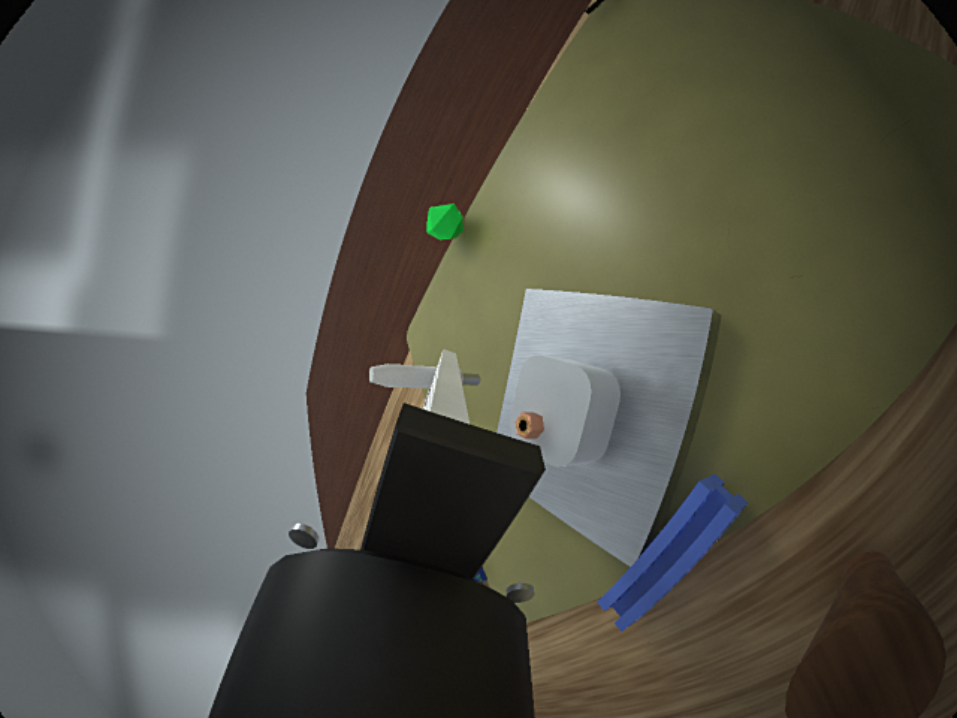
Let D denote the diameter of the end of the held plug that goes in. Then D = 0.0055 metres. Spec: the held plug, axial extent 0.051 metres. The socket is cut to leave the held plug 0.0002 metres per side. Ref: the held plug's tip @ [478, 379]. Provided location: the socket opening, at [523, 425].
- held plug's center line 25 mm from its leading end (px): [429, 377]
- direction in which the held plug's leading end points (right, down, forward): [0.83, 0.04, 0.55]
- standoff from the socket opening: 18.1 mm
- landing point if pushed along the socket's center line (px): [508, 382]
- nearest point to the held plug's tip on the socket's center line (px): [491, 425]
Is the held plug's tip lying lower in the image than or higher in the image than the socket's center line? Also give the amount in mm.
20.3 mm higher
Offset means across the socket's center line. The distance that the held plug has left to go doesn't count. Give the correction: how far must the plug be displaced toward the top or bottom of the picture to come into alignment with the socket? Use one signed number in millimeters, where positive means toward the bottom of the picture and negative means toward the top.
+20.3 mm
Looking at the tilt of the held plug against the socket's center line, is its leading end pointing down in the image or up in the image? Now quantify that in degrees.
1° up
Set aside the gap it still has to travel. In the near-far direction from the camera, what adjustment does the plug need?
Move it nearer the camera.
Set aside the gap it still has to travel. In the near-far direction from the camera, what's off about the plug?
It's too far from the camera.
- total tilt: 2°
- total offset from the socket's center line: 23.4 mm
